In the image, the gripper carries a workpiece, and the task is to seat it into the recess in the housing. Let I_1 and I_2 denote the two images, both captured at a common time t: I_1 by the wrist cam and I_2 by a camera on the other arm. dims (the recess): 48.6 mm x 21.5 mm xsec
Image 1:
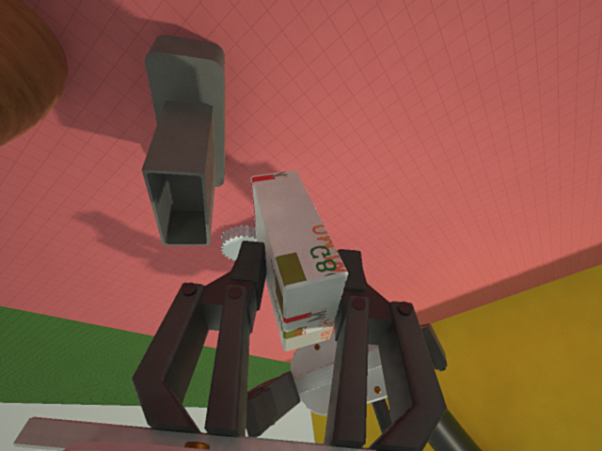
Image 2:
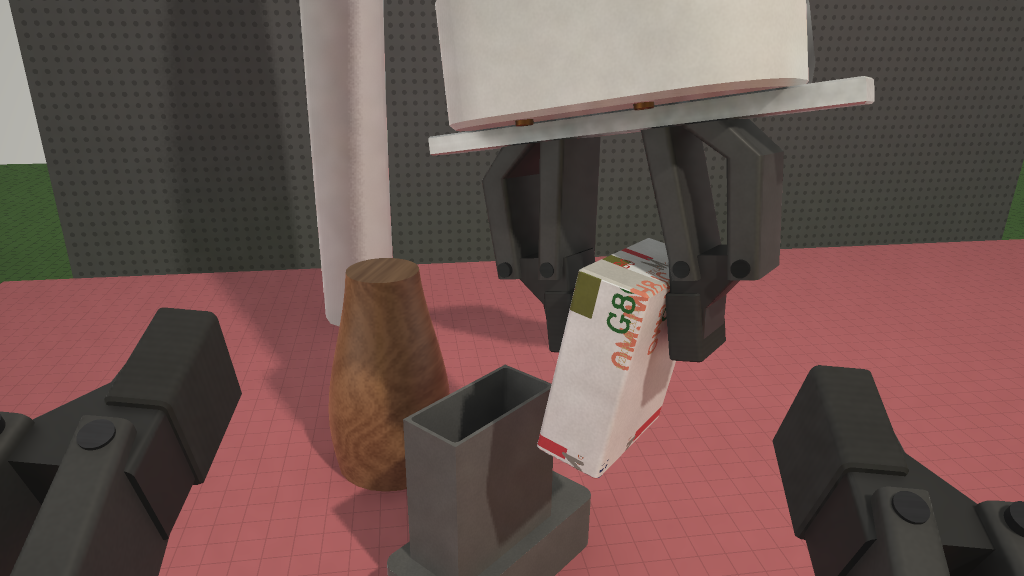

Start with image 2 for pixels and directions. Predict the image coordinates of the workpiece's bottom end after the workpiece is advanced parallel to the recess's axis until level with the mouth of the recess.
(600,441)
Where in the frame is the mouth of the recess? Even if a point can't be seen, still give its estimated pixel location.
(482,401)
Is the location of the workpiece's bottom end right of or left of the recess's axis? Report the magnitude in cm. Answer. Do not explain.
Right, 3.90 cm
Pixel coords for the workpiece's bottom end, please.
(601,432)
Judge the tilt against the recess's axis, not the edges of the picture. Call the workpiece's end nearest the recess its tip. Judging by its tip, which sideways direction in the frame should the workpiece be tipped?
Right
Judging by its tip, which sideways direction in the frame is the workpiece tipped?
Left
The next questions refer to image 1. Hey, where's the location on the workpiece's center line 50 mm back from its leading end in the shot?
(305,300)
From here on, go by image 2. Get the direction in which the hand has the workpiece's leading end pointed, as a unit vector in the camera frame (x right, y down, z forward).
[-0.18, 0.91, 0.38]
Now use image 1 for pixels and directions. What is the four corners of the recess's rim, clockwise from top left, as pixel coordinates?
(145,172), (201,175), (207,244), (165,244)
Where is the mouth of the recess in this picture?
(181,213)
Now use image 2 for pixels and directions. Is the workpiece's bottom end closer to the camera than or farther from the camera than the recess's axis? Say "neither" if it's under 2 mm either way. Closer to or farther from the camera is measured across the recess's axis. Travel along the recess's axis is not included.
Closer
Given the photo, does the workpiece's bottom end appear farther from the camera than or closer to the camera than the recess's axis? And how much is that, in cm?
Closer, 2.16 cm
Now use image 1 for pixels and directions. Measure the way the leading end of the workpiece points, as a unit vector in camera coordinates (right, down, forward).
[-0.29, -0.69, 0.67]
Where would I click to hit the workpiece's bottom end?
(275,212)
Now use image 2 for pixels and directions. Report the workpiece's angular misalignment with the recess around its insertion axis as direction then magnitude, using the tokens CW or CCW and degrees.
CCW 8
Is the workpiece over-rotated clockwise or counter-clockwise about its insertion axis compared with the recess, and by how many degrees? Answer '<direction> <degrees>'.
counter-clockwise 8
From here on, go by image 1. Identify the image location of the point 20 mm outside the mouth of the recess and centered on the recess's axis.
(175,247)
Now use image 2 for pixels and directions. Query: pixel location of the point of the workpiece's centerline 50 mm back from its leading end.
(641,286)
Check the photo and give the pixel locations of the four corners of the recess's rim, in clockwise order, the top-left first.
(409,419), (505,366), (550,385), (455,443)
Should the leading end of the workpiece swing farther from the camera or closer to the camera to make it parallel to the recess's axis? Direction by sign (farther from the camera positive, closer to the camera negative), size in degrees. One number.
0
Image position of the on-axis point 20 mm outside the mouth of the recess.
(482,349)
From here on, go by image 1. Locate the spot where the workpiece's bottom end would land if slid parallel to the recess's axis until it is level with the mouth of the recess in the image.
(274,207)
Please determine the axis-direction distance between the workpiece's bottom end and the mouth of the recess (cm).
0.35 cm
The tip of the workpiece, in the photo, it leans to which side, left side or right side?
left
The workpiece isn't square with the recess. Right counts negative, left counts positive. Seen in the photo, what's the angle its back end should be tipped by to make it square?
8°
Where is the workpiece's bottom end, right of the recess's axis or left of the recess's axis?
Right
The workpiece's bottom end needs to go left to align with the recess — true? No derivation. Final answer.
Yes
